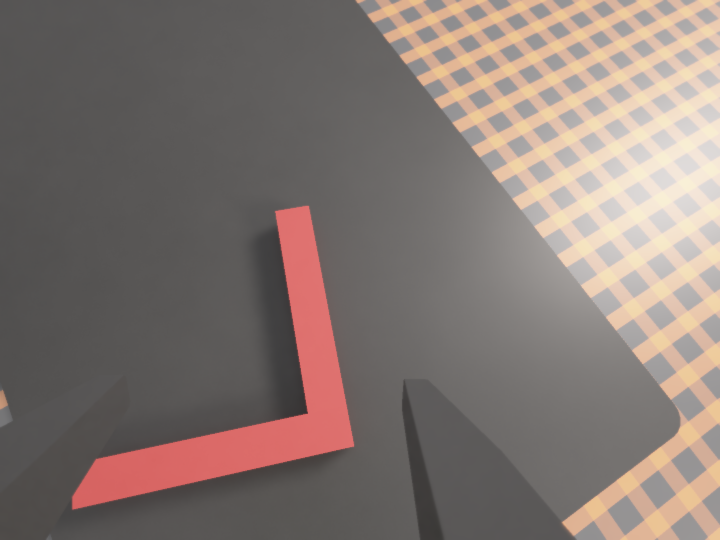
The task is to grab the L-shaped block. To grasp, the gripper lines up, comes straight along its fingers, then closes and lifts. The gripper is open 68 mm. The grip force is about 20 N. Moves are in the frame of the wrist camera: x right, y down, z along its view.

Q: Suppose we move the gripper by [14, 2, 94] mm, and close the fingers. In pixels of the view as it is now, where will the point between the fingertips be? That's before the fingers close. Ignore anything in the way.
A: [340, 339]

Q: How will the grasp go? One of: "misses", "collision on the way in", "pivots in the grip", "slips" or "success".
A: success

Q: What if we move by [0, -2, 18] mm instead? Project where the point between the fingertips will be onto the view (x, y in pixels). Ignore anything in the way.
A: [279, 365]

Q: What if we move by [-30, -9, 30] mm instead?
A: [192, 337]
